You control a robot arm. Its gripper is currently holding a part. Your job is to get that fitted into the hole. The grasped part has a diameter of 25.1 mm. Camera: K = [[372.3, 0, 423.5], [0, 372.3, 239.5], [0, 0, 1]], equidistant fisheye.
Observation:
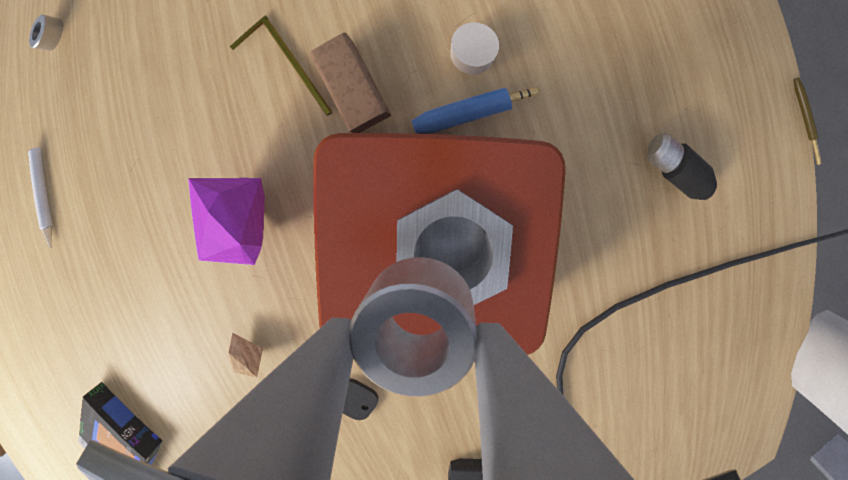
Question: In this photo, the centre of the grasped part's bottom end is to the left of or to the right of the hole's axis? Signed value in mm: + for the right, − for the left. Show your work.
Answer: Leading end at x=420, y=308, hole at x=453, y=255
Gap along the axis ≈ 34.6 mm
Pushed straight in, it lands at x=426, y=266
Its miss has a component of 27.6 px to the left
Scale that way ≈ 3.1 px/mm
Offset = 27.6 / 3.1 = 8.9 mm
Answer: -8.9
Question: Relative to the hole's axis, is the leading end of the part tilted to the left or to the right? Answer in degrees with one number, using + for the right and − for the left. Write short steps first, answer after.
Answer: Leading end at x=420, y=308
10 mm back along its center line: x=416, y=326
If it were straight, that would be at x=417, y=326
The difference has a component of 1.5 px to the left
At about 4.73 px/mm, that's 1.5 / 4.73 = 0.3 mm
Its back end leans asin(0.3 / 10) = 2° that way, so its leading end points to the right
Answer: 2
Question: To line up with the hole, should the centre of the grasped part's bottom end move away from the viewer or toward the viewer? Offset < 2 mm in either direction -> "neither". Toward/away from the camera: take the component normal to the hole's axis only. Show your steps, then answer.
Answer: Leading end at x=420, y=308, hole at x=453, y=255
Gap along the axis ≈ 34.6 mm
Pushed straight in, it lands at x=426, y=266
Its miss has a component of 10.6 px away from the viewer
Scale that way ≈ 2.98 px/mm
Offset = 10.6 / 2.98 = 3.6 mm
Answer: toward
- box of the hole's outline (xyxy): [414, 216, 493, 292]
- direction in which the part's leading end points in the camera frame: [0.08, -0.22, 0.97]
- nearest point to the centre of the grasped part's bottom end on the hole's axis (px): x=458, y=294
